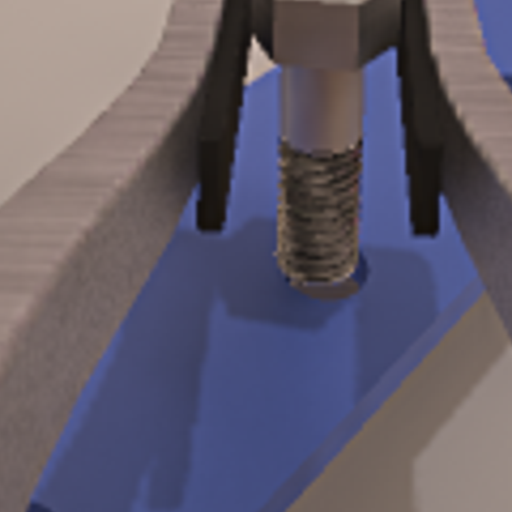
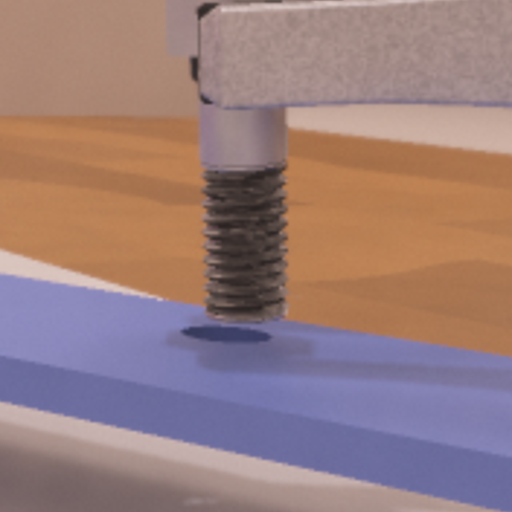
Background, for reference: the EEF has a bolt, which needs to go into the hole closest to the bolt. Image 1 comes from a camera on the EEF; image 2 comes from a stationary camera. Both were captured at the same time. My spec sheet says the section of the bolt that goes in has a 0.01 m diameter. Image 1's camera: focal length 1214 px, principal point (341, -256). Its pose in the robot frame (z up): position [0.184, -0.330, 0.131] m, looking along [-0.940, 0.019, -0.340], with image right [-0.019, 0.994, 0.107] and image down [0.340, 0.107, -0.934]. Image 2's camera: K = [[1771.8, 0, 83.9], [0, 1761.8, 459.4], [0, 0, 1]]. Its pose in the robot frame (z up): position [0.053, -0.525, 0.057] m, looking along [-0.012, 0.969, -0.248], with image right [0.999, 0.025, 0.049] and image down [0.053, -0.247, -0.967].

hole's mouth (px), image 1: (325, 266)
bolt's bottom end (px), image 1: (317, 260)
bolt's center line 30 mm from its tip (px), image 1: (324, 32)
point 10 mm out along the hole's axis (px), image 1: (334, 200)
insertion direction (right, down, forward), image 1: [-0.11, 0.93, 0.34]
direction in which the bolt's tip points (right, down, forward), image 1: [-0.03, 0.97, 0.25]
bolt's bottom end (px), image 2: (246, 314)
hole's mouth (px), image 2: (226, 334)
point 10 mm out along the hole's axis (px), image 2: (232, 248)
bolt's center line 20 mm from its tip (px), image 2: (243, 139)
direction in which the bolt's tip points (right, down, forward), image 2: [0.05, 0.95, 0.32]
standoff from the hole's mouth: 2.6 mm
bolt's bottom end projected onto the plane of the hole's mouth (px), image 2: (244, 336)
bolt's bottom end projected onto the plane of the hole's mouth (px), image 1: (315, 278)
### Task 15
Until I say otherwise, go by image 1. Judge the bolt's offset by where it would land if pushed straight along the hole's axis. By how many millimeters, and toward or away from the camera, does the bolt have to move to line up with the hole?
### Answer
2.1 mm away from the camera.
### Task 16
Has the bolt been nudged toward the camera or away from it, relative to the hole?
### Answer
Toward it
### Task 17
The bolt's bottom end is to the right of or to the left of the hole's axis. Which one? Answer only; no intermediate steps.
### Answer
left
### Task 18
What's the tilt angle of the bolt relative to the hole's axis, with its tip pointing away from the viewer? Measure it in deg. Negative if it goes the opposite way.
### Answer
-5
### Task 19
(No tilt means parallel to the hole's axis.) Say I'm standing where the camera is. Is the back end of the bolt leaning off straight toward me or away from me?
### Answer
Away
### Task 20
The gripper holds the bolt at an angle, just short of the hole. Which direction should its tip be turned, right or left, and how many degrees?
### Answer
Left, 5 degrees
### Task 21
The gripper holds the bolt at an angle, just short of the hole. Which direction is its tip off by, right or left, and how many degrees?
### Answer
Right, 5 degrees
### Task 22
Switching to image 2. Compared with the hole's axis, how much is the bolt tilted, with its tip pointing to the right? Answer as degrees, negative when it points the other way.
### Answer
5
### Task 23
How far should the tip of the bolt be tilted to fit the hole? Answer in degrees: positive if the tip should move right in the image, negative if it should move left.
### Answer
-5°
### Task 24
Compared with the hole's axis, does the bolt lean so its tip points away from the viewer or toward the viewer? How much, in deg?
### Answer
away, 5 deg
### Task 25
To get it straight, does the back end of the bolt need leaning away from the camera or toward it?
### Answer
Away from the camera
